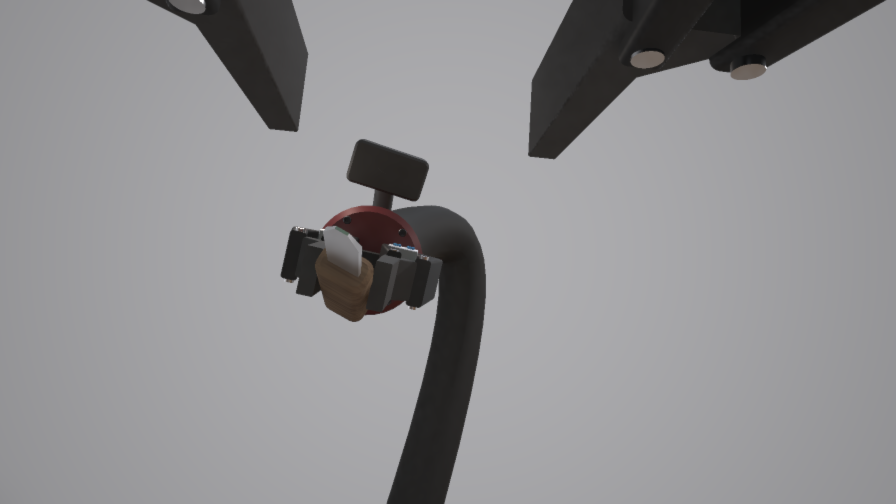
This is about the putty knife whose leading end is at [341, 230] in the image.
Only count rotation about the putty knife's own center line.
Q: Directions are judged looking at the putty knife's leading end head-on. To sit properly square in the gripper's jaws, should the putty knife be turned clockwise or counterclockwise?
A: Counterclockwise

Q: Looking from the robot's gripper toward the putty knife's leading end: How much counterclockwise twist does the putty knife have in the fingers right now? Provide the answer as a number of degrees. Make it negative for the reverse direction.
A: 17

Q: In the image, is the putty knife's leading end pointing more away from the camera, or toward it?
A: Toward

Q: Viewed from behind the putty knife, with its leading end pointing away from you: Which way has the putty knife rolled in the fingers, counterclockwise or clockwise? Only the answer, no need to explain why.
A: Counterclockwise
